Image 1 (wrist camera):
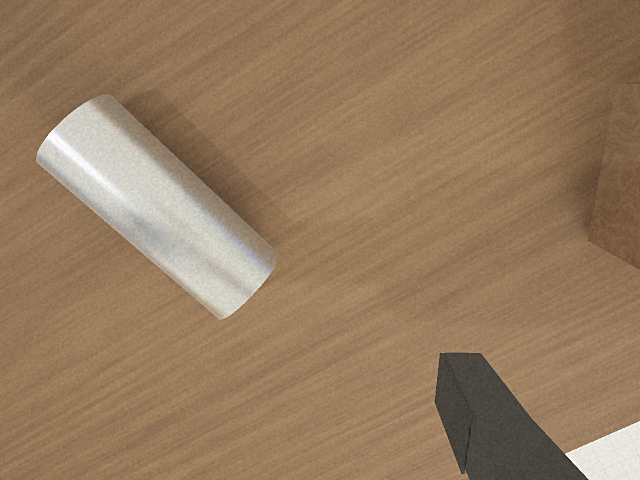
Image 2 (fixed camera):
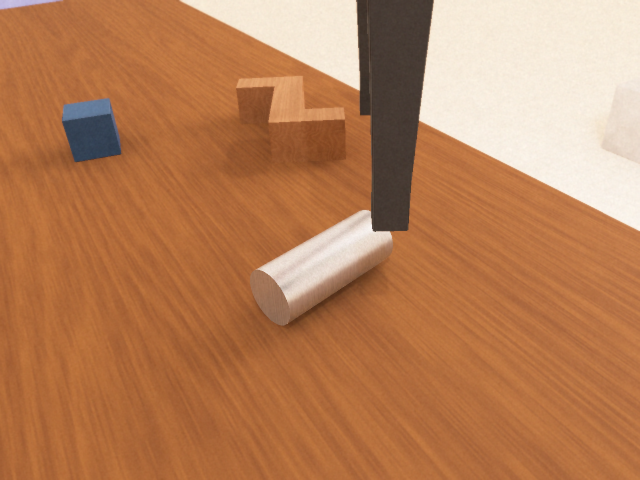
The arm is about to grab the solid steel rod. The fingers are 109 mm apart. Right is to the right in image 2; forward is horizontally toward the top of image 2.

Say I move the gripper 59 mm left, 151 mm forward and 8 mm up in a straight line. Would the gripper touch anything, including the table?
No.
